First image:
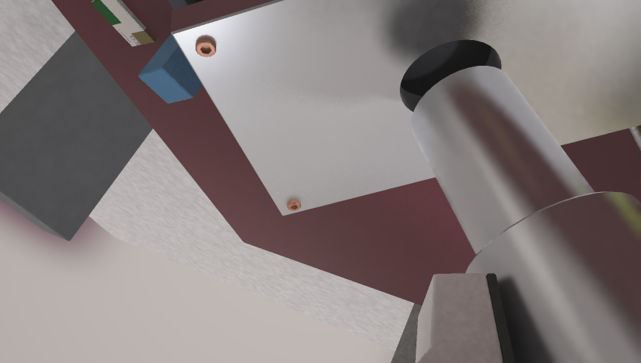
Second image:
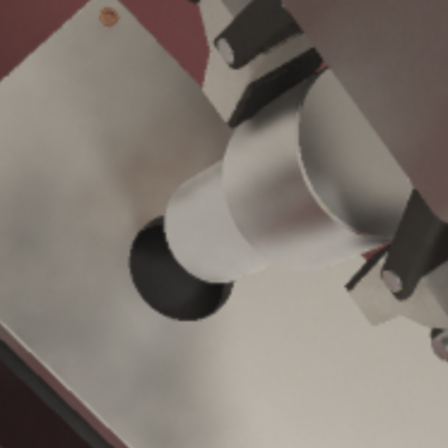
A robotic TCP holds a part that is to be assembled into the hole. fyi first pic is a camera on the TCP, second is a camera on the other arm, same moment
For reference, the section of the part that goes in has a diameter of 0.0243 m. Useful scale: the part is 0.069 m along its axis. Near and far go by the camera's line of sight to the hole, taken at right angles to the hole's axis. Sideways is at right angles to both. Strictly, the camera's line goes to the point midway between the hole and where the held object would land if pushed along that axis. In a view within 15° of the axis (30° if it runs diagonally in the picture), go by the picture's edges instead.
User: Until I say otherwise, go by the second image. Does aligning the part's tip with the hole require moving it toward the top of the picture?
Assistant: no
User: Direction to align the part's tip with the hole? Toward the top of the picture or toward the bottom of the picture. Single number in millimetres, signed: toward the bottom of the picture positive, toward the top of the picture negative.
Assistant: 5
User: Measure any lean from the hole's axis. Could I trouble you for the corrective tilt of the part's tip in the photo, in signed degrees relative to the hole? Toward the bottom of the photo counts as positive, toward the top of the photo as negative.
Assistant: +5°
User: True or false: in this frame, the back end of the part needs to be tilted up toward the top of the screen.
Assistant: True
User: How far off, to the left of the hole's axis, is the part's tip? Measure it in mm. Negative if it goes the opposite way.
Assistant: -3
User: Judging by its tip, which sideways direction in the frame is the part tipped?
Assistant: Left
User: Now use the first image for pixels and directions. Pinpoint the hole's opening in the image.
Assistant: (450, 81)
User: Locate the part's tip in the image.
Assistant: (461, 109)
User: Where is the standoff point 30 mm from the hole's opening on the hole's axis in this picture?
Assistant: (487, 175)
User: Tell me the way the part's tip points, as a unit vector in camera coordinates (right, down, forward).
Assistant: [-0.26, -0.75, 0.61]
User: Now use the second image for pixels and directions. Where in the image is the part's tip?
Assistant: (214, 229)
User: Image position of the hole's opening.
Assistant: (182, 267)
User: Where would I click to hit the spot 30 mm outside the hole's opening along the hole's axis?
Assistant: (226, 226)
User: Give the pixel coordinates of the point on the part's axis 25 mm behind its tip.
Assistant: (266, 203)
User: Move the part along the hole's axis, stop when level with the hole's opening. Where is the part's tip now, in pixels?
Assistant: (194, 248)
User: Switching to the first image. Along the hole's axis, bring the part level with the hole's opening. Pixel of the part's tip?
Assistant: (444, 66)
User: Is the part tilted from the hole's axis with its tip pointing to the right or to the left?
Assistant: left
